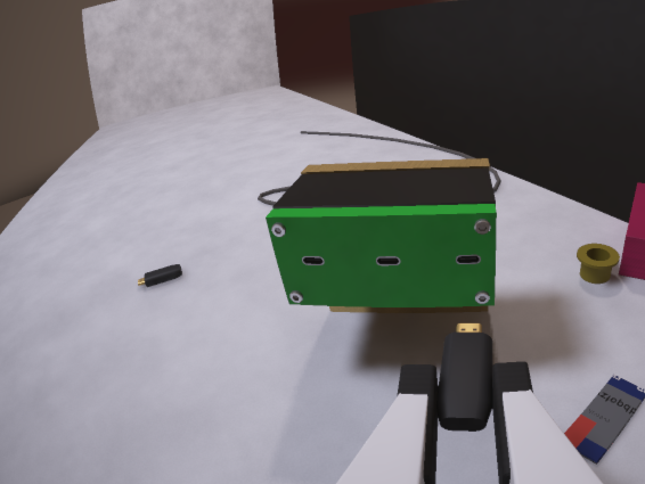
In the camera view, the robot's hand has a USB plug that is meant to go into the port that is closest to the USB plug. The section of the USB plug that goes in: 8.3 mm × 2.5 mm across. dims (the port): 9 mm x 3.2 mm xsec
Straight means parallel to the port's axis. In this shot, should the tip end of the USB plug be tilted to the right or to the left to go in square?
It should be tilted to the left.
